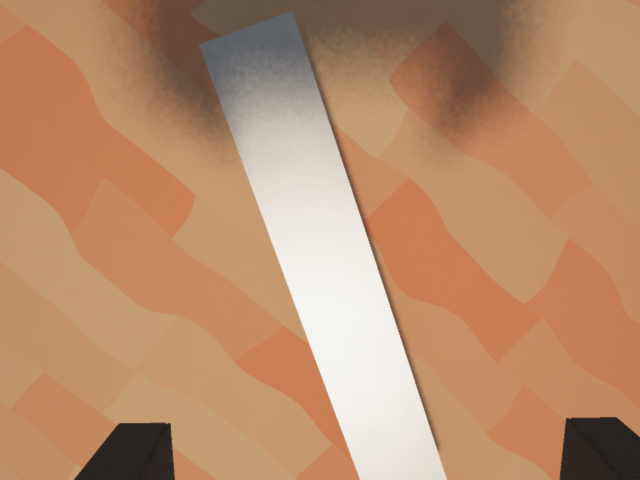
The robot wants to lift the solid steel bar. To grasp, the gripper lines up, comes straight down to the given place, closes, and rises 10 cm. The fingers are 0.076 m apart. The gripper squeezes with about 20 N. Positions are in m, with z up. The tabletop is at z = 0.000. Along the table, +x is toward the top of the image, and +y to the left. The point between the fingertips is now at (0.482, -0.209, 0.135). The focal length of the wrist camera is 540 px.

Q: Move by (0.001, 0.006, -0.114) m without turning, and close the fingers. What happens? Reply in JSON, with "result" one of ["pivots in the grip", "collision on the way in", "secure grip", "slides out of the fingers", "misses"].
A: {"result": "misses"}
